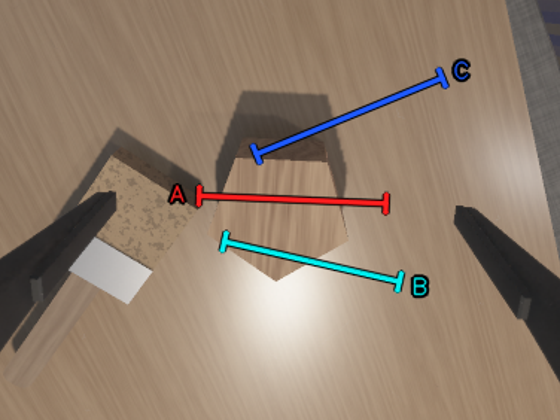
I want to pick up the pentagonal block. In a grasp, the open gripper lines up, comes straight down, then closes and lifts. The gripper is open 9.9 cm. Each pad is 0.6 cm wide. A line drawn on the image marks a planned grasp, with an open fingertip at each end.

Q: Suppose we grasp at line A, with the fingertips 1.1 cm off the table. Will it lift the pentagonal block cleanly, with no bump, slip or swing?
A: Yes.
